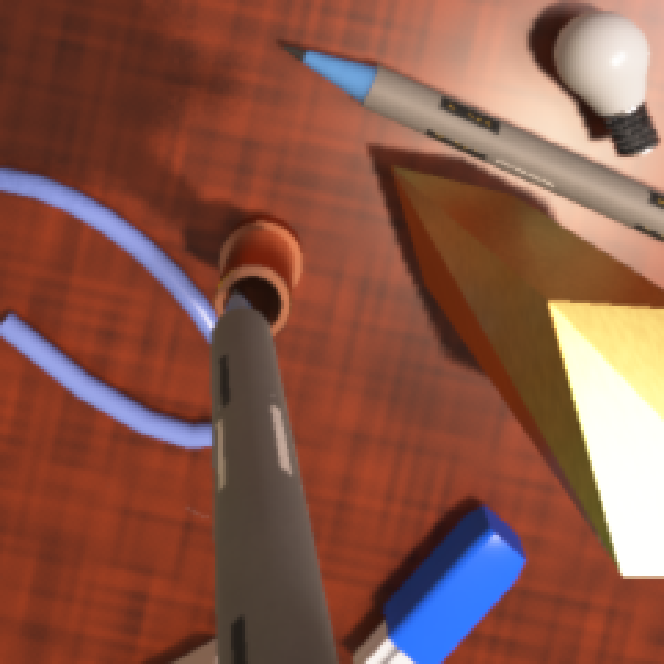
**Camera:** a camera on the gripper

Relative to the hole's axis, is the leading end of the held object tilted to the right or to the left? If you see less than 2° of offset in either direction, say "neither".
left

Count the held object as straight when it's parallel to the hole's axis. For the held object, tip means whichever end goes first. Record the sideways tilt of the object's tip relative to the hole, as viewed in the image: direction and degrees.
Left, 8°

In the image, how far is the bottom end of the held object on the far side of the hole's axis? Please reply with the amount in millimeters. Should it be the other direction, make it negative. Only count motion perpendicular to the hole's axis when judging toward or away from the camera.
-2.4

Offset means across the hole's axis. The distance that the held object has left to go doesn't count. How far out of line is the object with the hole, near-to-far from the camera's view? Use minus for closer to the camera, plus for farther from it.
-2.4 mm

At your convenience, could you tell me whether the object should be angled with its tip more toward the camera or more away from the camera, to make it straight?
Toward

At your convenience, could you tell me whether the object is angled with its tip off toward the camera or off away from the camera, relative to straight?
Away
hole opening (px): (252, 304)
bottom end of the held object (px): (236, 292)
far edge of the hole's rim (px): (246, 332)
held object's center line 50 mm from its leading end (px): (248, 400)
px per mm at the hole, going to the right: 4.4
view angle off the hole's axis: 21°
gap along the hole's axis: 1.3 mm
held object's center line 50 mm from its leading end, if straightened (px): (206, 402)
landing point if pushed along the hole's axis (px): (236, 290)
